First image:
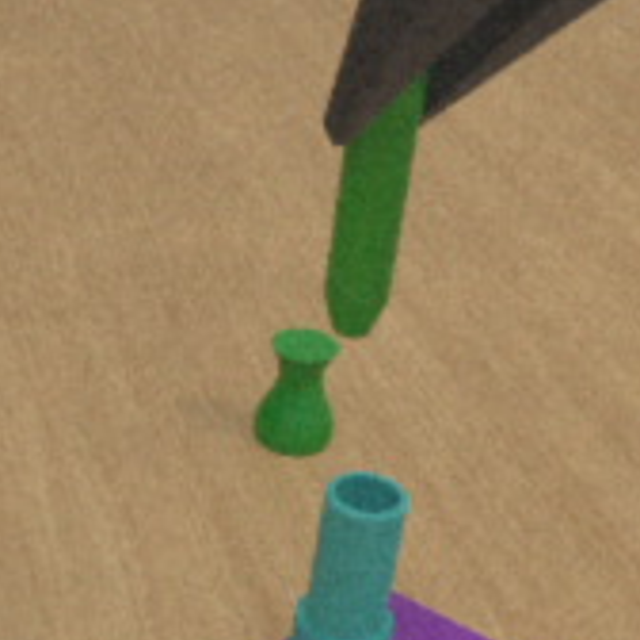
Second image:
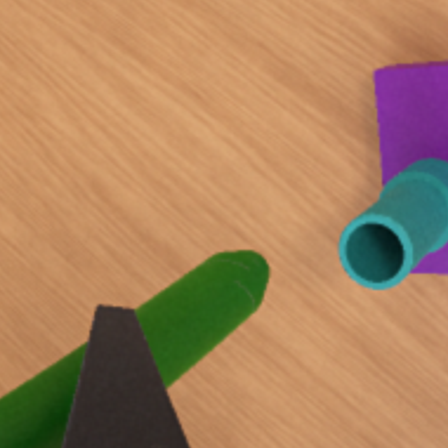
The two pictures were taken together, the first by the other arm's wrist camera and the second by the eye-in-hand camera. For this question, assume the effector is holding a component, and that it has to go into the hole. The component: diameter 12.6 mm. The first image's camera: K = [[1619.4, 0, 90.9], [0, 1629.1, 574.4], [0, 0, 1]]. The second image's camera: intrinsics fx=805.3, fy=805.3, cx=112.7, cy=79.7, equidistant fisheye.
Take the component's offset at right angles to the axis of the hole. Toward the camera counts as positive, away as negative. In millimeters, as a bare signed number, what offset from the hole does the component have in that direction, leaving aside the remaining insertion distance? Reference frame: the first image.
-11.1
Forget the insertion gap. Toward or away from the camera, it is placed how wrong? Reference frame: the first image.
Too far away from the camera
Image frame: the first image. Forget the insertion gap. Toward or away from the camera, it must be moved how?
Toward the camera
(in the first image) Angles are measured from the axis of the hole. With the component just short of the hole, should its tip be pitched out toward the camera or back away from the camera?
Out toward the camera
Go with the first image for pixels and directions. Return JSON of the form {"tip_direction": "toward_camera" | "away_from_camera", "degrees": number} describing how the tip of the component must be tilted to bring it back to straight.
{"tip_direction": "toward_camera", "degrees": 3}
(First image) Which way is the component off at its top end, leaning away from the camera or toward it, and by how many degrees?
Toward the camera, 3°
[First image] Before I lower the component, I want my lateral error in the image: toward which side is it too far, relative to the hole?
The left.
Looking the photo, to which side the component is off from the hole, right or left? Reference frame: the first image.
Left
